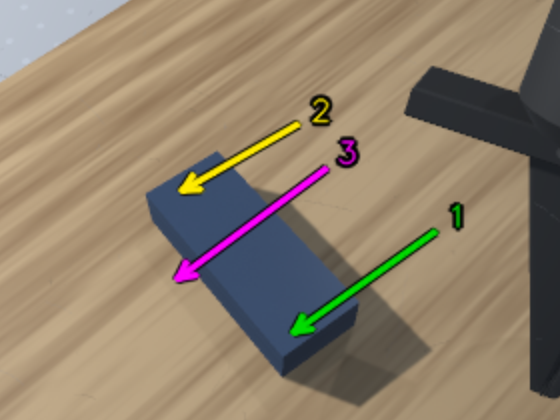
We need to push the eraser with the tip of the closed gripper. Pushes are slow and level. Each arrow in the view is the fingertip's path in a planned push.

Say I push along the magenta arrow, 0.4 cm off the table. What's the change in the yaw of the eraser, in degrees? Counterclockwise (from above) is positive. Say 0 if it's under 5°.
50
